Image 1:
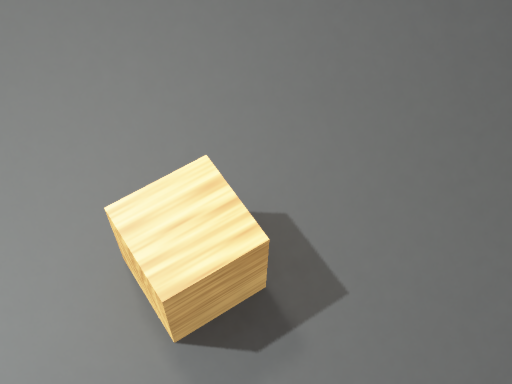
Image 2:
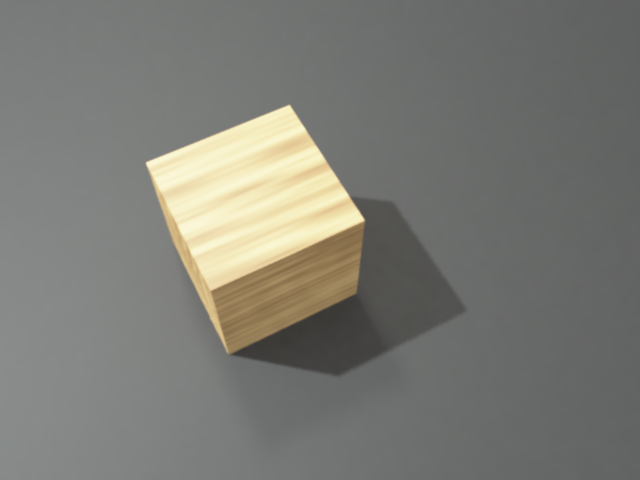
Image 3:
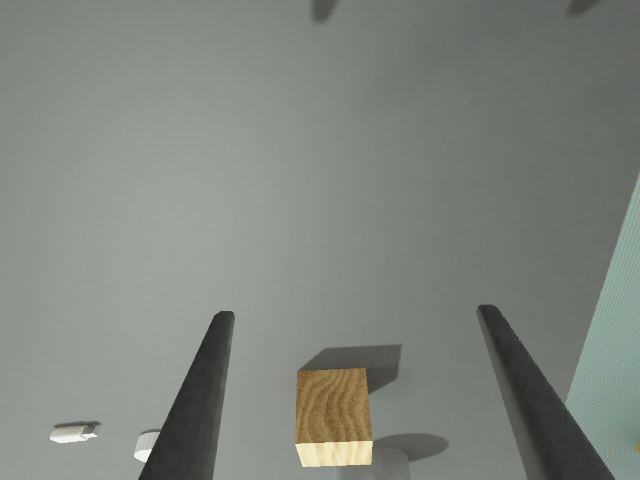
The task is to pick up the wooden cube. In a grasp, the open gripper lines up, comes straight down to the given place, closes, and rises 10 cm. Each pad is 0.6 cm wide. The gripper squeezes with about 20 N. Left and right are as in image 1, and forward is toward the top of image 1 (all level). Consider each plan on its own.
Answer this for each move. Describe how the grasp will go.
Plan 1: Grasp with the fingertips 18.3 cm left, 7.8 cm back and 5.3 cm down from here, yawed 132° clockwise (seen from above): It slips out as the fingers close.
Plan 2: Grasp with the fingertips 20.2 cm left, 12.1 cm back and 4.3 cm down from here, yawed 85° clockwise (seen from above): A finger hits the wooden cube on the way in.
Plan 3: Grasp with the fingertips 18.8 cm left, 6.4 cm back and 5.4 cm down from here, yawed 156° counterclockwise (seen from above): A finger hits the wooden cube on the way in.
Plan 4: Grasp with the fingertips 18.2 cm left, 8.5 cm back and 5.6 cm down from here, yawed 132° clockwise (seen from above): It slips out as the fingers close.
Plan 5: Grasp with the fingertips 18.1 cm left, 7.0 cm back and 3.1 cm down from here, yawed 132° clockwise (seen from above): It slips out as the fingers close.
